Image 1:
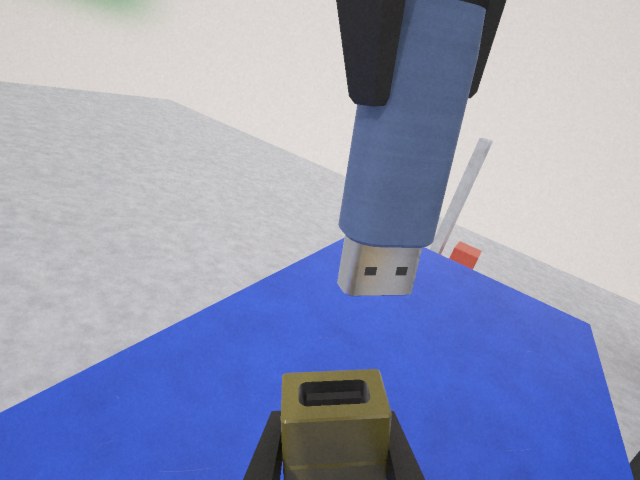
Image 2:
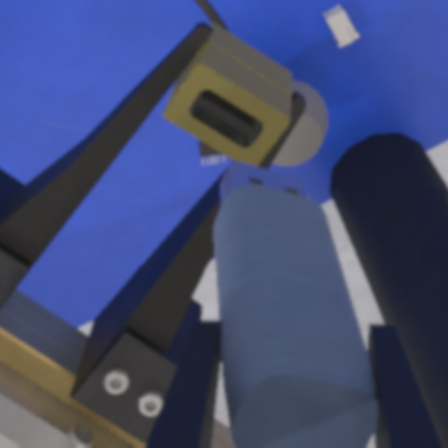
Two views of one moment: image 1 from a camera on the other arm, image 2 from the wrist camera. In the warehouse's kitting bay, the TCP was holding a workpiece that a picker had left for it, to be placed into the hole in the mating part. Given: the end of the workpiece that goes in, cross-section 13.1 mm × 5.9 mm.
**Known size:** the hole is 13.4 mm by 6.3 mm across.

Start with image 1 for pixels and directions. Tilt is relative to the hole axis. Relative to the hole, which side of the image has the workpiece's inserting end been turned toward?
Left

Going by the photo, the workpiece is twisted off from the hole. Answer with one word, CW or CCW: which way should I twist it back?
CW

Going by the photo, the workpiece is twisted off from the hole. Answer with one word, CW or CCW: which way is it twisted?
CCW

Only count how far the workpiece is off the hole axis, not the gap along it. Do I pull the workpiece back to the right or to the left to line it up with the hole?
left

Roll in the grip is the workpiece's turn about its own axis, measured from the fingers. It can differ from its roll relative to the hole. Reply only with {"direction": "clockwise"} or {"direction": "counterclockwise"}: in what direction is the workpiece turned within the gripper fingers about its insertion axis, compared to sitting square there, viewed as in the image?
{"direction": "clockwise"}

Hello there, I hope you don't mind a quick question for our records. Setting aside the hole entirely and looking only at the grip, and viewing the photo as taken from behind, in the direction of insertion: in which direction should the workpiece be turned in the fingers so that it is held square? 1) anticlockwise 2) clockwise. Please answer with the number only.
1

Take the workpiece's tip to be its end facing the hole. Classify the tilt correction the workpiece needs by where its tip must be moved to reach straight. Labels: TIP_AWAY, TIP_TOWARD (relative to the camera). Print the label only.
TIP_AWAY

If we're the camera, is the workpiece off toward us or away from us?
away from us
